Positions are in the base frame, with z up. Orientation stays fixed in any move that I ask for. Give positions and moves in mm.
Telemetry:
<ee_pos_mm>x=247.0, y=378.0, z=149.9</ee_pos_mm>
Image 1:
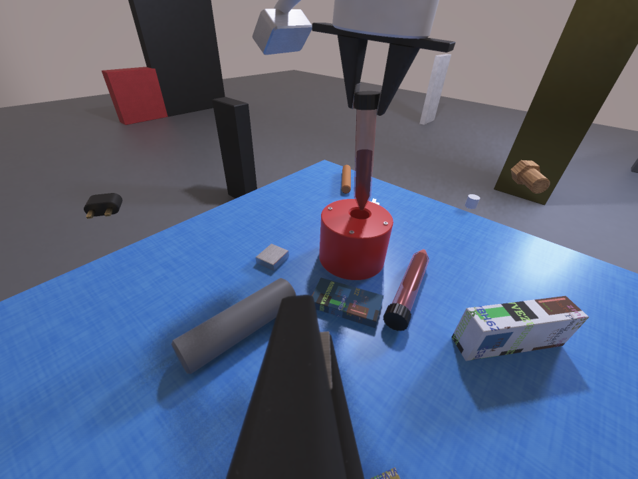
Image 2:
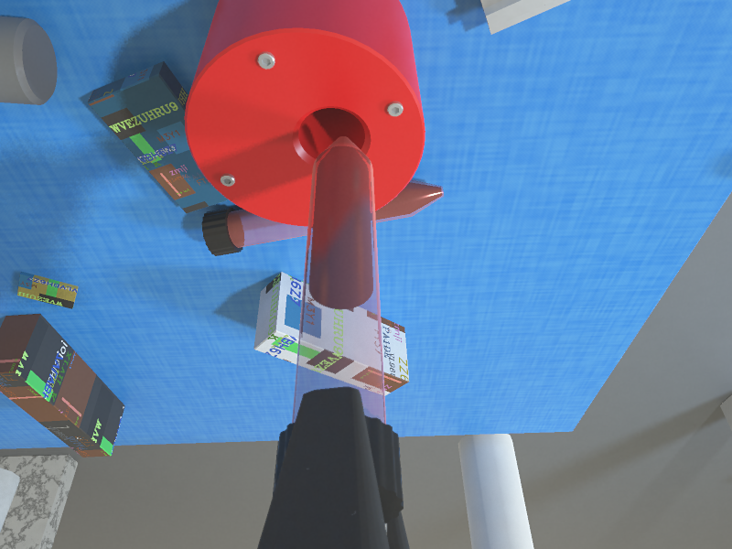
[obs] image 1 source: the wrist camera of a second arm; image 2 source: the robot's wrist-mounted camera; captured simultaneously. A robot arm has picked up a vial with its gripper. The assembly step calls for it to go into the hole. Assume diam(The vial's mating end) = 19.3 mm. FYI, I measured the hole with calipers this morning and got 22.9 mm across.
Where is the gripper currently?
x=247.0, y=378.0, z=149.9
